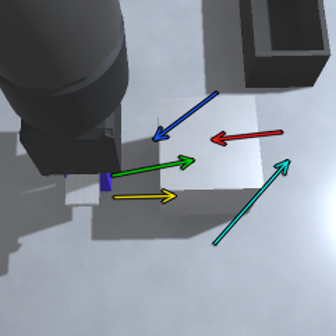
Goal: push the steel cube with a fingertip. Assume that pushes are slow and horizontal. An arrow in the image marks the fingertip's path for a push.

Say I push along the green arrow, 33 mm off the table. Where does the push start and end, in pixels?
From (112, 175) to (192, 160)

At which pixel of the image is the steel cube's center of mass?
(205, 158)

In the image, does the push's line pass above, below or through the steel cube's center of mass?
Through it

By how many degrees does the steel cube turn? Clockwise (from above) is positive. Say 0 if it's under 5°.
0
